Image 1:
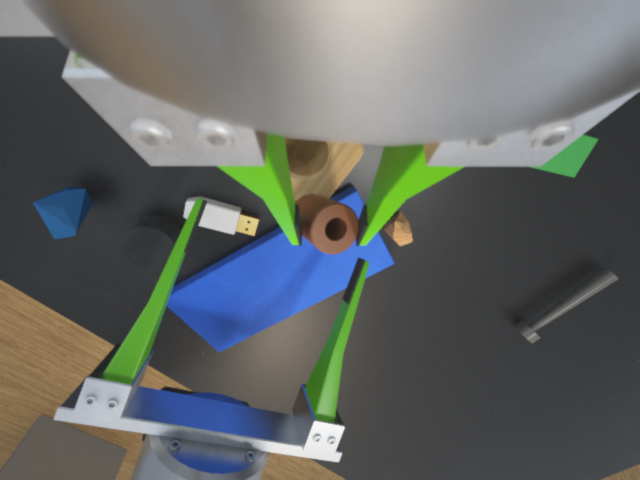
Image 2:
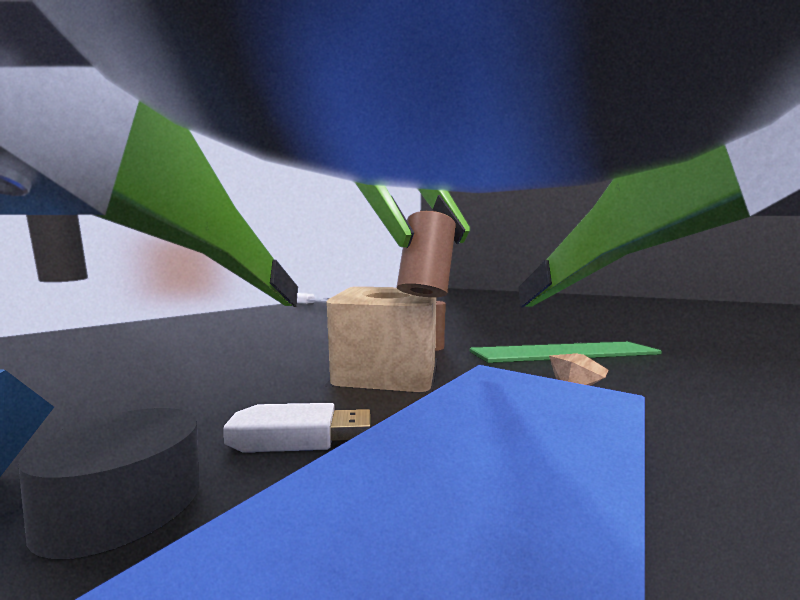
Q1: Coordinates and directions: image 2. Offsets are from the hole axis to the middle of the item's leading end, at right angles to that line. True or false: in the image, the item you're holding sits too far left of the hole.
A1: False

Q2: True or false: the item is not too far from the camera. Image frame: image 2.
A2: True

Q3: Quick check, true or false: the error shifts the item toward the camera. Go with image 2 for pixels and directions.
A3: True

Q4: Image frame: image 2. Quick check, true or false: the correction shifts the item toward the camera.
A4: False

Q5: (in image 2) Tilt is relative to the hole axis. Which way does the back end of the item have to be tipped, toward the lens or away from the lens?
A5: Toward the lens

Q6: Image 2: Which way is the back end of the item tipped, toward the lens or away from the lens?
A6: Away from the lens

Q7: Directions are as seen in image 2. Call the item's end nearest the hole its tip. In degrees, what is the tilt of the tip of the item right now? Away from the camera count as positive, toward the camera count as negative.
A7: -24°

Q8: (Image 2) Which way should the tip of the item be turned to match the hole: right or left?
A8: Right
